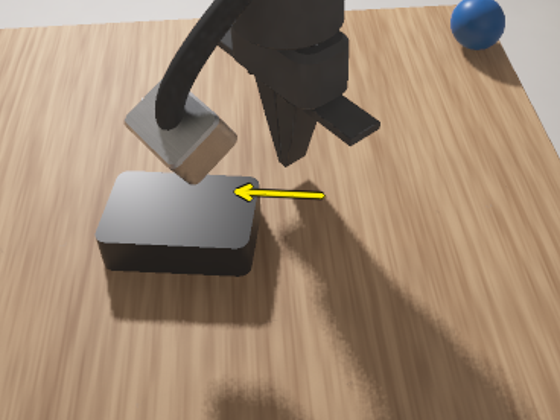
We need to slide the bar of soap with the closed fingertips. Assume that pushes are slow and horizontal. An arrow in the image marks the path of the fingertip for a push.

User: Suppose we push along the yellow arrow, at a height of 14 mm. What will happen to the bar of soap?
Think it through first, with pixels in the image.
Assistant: The push goes from [321, 195] to [237, 191].
In the image, it goes mostly left.
The center of mass is at [182, 222].
The push's line passes above the center of mass.
Pushing left, above the center of mass, turns it counterclockwise.
Answer: It slides, and turns counterclockwise by about 15° (seen from above).
